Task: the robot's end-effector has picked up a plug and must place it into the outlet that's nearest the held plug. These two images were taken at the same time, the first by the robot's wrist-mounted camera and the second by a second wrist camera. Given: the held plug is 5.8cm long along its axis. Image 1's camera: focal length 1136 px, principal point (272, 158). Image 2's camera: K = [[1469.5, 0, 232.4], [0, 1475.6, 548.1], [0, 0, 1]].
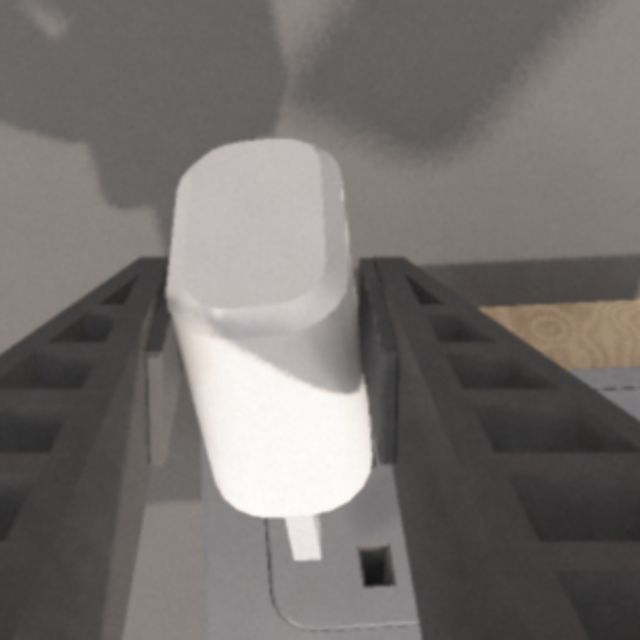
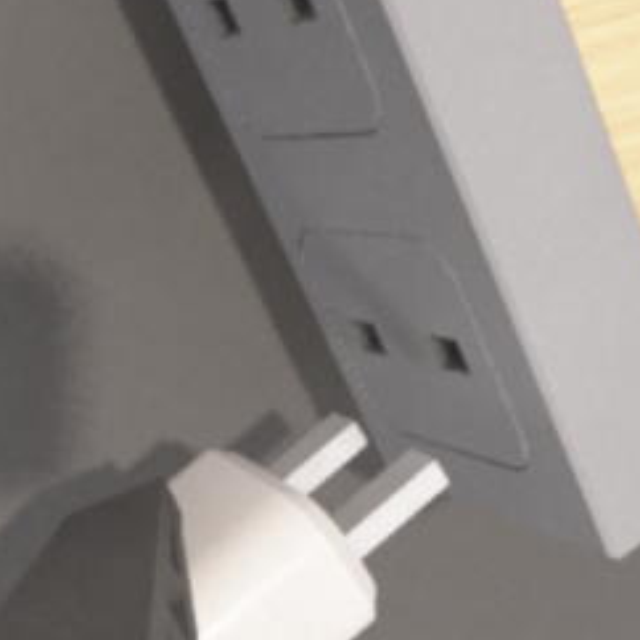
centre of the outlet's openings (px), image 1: (367, 504)
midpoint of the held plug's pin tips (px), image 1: (306, 482)
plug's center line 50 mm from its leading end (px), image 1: (263, 258)
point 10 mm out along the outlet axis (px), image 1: (370, 469)
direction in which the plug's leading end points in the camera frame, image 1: [0.13, 0.78, 0.61]
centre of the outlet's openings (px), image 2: (406, 345)
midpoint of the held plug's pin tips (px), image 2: (390, 444)
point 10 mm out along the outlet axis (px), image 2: (347, 383)
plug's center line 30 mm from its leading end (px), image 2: (224, 584)
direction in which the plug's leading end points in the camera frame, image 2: [0.76, -0.64, 0.13]
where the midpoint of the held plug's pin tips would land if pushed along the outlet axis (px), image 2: (438, 411)
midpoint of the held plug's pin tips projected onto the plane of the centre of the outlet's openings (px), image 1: (305, 512)

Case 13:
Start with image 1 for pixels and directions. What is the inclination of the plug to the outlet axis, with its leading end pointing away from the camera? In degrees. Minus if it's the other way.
-1

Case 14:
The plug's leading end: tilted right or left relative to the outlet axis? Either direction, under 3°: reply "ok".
right

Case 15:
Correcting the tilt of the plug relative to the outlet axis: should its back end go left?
no

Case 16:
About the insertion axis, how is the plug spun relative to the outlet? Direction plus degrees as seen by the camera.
CW 4°

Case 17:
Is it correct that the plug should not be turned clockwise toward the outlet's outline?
Yes

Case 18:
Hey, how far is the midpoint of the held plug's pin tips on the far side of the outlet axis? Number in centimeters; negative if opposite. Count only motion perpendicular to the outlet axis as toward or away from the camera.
-0.26

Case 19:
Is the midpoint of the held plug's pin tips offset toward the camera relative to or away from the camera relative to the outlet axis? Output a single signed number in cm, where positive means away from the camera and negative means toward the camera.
-0.26
